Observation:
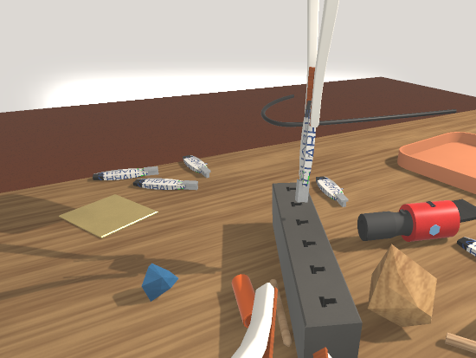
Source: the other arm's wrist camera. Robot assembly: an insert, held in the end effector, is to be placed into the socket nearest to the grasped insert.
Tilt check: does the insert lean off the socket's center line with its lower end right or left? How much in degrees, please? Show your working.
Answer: Lower end at (301, 201)
50 mm back along its center line: (309, 122)
If it were straight, that would be at (304, 124)
The difference has a component of 5.5 px right
At about 1.66 px/mm, that's 5.5 / 1.66 = 3.3 mm
Its rear end leans asin(3.3 / 50) = 4° that way, so its lower end points left
Answer: 4 degrees left

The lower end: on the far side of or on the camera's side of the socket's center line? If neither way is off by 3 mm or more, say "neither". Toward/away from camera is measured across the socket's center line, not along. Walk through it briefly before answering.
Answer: Lower end at (301, 201), socket at (302, 222)
Gap along the axis ≈ 12.6 mm
Pushed straight in, it lands at (301, 218)
Its miss has a component of 3.2 px away from the camera
Scale that way ≈ 0.72 px/mm
Offset = 3.2 / 0.72 = 4.4 mm
Answer: far side

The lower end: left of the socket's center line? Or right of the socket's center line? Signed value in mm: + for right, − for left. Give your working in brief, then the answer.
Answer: Lower end at (301, 201), socket at (302, 222)
Gap along the axis ≈ 12.6 mm
Pushed straight in, it lands at (301, 218)
Its miss has a component of 1.5 px left
Scale that way ≈ 1.52 px/mm
Offset = 1.5 / 1.52 = 1.0 mm
Answer: -1.0

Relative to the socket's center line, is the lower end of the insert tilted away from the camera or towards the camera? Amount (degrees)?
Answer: 15 degrees towards

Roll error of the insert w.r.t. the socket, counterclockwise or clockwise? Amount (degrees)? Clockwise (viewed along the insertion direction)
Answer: Can't tell exactly from this view: somewhere between 2 degrees clockwise and 40 degrees counterclockwise. A closer look or another angle would help.
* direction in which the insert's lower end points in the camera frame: [-0.10, 0.96, 0.25]
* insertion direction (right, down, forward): [-0.02, 0.87, 0.49]
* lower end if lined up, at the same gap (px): (303, 204)
